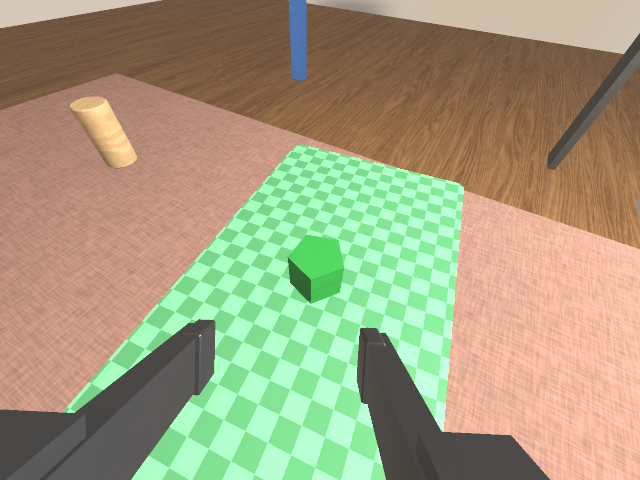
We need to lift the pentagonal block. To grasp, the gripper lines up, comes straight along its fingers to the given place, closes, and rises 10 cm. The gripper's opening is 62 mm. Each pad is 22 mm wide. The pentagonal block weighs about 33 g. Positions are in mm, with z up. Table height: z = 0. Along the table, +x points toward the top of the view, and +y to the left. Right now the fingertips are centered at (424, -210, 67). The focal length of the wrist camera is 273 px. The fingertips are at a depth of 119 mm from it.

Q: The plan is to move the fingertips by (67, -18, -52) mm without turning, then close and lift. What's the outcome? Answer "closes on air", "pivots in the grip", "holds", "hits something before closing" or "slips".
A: holds
